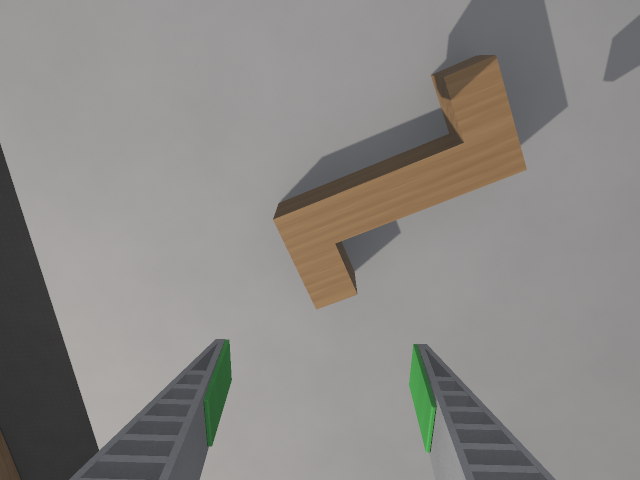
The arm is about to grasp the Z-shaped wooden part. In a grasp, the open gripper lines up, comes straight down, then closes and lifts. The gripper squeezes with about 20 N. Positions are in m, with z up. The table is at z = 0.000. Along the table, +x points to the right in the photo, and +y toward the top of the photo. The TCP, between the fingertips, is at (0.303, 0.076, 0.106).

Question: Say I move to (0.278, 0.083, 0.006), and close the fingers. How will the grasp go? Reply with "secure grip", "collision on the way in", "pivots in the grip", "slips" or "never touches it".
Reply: collision on the way in

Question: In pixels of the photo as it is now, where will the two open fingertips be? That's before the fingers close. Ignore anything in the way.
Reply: (219, 240) and (336, 243)
